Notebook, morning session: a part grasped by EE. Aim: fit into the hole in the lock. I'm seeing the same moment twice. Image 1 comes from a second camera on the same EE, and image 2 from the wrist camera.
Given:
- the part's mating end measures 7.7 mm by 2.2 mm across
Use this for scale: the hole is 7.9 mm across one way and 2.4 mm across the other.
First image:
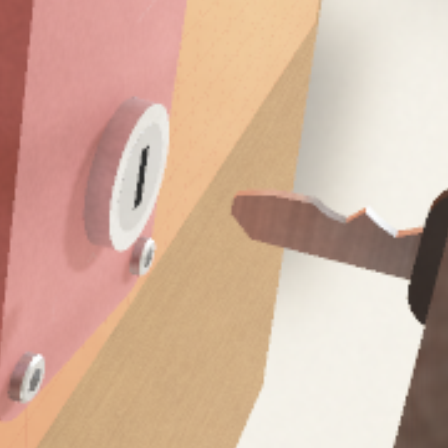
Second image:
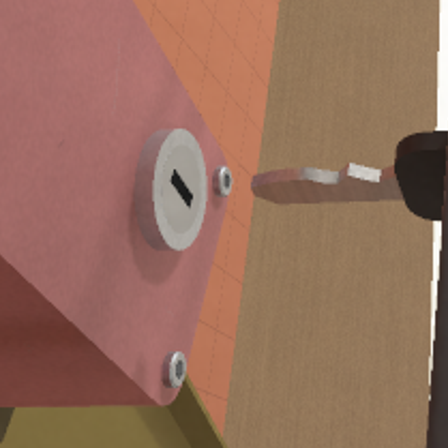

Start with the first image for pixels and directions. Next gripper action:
It's lined up and straight, so guide it straight in.
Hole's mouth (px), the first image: (140, 177)
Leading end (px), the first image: (234, 201)
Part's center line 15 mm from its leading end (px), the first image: (354, 233)
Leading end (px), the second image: (253, 185)
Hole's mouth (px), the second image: (181, 188)
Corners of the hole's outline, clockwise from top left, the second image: (174, 167), (193, 195), (189, 209), (170, 181)
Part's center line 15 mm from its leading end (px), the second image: (349, 182)
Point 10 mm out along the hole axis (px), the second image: (243, 186)
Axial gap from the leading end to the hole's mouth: 11.6 mm
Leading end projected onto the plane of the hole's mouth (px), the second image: (182, 188)
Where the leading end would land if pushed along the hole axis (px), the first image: (141, 178)
